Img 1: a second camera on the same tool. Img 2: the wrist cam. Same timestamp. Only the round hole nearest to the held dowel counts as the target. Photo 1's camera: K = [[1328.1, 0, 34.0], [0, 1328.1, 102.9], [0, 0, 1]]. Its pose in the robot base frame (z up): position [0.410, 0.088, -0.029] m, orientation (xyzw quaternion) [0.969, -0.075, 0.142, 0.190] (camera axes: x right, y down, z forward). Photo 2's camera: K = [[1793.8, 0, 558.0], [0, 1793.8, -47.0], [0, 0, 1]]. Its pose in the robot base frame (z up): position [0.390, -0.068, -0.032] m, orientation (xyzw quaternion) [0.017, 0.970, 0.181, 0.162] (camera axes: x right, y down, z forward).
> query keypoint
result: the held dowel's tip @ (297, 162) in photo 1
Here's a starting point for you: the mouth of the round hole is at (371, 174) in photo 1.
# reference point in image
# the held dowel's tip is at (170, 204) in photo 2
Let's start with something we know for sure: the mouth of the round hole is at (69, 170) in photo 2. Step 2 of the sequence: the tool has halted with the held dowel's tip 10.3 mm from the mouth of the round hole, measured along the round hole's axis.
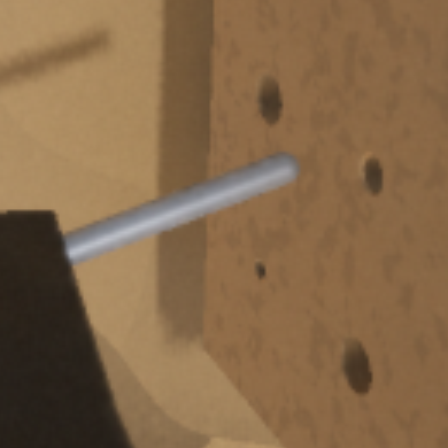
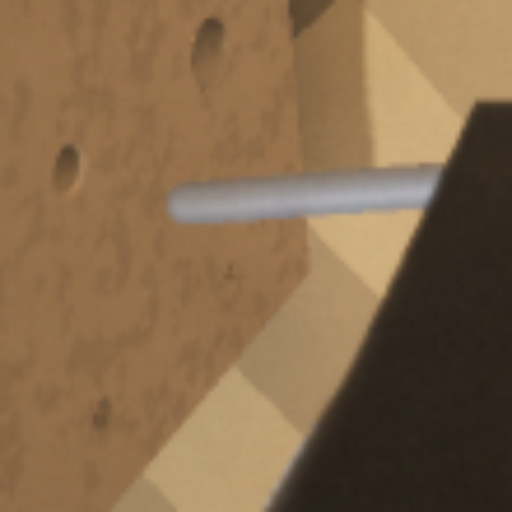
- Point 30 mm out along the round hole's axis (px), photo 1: (156, 209)
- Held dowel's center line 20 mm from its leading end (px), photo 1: (154, 216)
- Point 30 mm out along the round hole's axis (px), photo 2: (348, 212)
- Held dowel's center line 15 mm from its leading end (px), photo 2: (303, 194)
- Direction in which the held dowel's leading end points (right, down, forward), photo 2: [-0.92, 0.11, 0.37]
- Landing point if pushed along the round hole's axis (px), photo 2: (79, 190)
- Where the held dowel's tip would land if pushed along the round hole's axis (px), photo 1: (368, 151)
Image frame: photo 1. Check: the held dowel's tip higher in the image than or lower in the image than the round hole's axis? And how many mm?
3.0 mm higher
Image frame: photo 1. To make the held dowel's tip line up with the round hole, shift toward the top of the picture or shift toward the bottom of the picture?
Down
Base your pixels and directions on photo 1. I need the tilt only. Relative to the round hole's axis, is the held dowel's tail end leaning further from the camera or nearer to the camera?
Further
